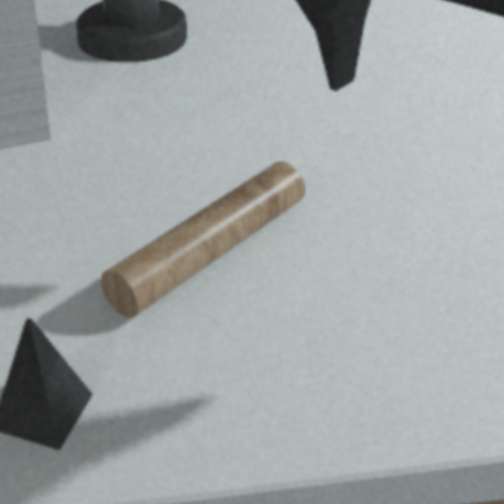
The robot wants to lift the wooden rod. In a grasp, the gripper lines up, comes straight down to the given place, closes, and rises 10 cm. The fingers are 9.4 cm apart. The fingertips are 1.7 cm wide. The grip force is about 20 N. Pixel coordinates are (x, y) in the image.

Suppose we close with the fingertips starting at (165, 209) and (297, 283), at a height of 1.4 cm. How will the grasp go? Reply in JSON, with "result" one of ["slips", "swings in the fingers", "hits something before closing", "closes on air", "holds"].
{"result": "holds"}
